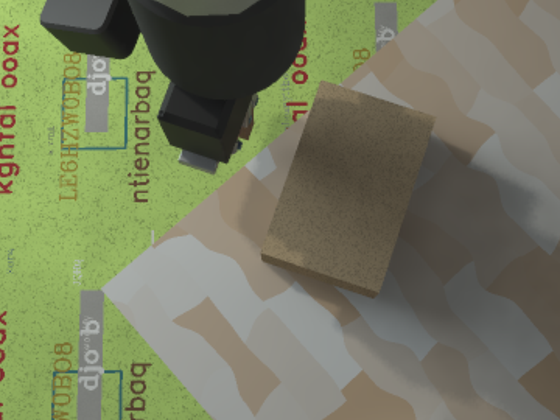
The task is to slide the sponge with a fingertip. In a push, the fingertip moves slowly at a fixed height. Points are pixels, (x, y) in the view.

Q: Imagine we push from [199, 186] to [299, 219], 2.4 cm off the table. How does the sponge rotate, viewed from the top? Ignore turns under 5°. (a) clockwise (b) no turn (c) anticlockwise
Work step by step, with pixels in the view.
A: In the view, it goes mostly right.
The center of mass is at [347, 190]. Projected to the push's height, it's at [348, 186].
The push's line passes below the center of mass.
Pushing right, below the center of mass, turns it counterclockwise.
Answer: c
